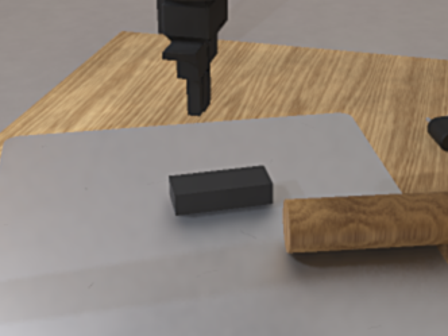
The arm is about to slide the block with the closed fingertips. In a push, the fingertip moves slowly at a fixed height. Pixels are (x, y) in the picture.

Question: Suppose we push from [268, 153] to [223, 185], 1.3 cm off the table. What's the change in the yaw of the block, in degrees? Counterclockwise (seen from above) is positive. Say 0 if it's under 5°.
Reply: -26
